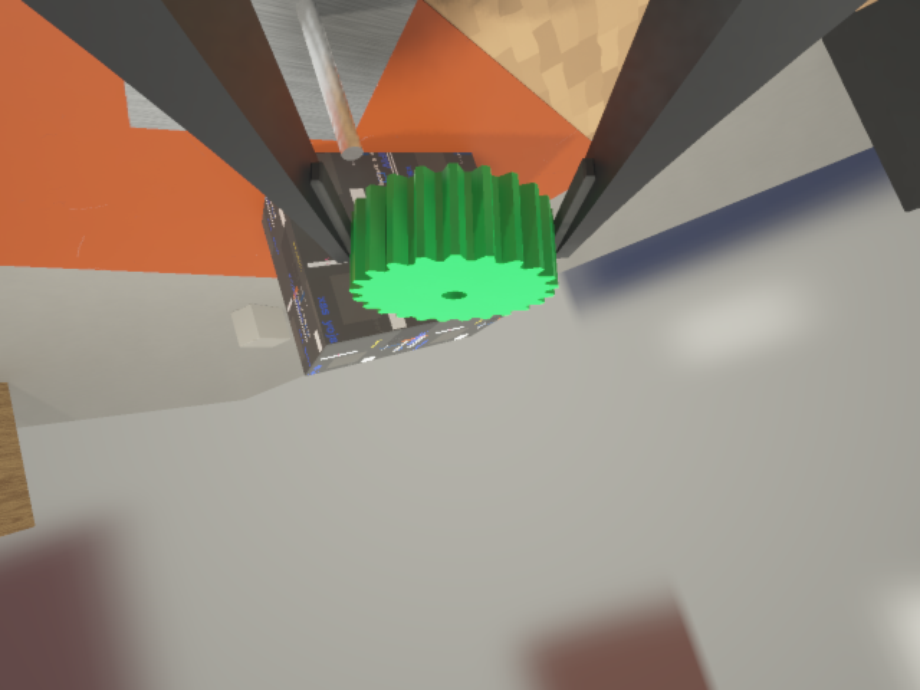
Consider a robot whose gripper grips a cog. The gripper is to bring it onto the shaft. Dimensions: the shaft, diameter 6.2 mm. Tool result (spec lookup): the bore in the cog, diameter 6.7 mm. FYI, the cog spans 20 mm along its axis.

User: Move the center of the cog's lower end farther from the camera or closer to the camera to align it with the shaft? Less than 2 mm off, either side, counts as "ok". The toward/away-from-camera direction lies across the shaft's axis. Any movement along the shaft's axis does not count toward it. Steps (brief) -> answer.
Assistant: Leading end at (452, 221), shaft at (352, 153)
Gap along the axis ≈ 29.6 mm
Pushed straight on, it lands at (418, 122)
Its miss has a component of 9.6 px closer to the camera
Scale that way ≈ 2.21 px/mm
Offset = 9.6 / 2.21 = 4.3 mm
So: Farther
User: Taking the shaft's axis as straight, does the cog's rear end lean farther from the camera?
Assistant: No
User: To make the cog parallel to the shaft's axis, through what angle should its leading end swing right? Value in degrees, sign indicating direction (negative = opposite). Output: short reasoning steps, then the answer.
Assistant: Leading end at (452, 221)
20 mm back along its center line: (454, 294)
If it were straight, that would be at (476, 292)
The difference has a component of 22.1 px left
At about 3.92 px/mm, that's 22.1 / 3.92 = 5.6 mm
Its rear end leans asin(5.6 / 20) = 16° that way, so its leading end points right
So: -16
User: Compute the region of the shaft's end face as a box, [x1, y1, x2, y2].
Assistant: [341, 146, 363, 160]
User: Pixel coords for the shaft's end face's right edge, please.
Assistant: (363, 150)
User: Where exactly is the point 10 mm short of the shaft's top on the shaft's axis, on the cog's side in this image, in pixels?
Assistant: (362, 185)
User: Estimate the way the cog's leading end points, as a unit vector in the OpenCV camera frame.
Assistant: [-0.03, -0.98, 0.20]
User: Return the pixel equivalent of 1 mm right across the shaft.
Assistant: 3.6
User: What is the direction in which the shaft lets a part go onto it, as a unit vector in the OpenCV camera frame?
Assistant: [-0.31, -0.94, 0.13]
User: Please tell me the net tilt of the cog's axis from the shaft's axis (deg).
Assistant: 17
